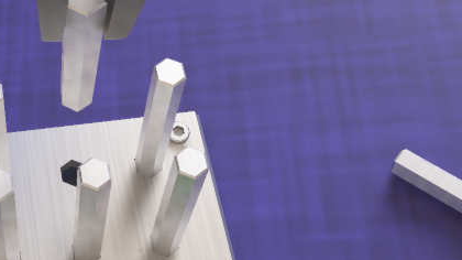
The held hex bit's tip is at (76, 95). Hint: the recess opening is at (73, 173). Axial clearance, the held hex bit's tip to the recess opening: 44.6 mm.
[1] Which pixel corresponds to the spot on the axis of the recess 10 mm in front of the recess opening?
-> (74, 156)
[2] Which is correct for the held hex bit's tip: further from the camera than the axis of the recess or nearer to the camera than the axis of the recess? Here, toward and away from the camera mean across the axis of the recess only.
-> nearer
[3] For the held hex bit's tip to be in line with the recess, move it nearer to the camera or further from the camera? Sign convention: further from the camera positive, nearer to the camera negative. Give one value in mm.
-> 2.1
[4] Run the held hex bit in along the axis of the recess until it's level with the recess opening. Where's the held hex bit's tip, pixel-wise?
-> (71, 181)
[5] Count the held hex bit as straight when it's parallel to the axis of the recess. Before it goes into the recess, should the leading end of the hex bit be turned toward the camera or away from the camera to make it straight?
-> toward
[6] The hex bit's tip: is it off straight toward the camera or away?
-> Away, by 12°.
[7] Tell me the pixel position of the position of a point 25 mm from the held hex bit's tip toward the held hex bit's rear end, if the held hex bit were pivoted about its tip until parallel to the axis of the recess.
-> (79, 30)
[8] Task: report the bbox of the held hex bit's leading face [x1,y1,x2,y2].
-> [63, 82, 89, 109]
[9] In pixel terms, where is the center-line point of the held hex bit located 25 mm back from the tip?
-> (79, 57)
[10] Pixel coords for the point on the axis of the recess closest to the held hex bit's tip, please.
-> (79, 86)
